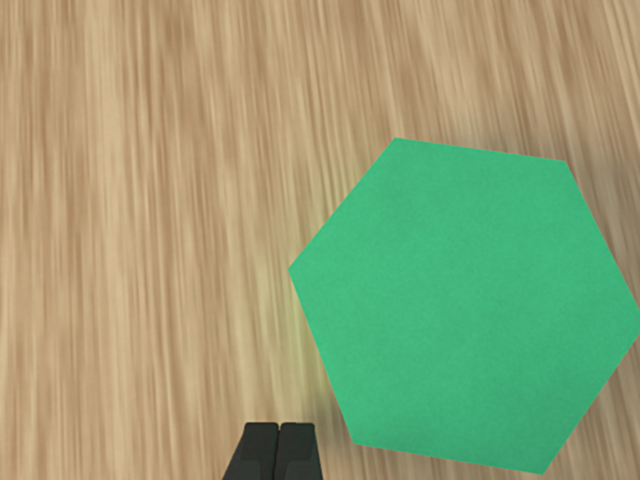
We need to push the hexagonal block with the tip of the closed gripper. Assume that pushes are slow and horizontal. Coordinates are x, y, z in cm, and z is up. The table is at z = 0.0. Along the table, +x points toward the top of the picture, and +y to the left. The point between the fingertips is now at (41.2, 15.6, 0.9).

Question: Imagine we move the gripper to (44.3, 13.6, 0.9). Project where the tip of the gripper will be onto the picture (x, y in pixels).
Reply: (368, 307)

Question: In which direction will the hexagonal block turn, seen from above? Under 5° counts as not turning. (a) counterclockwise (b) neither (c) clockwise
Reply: c
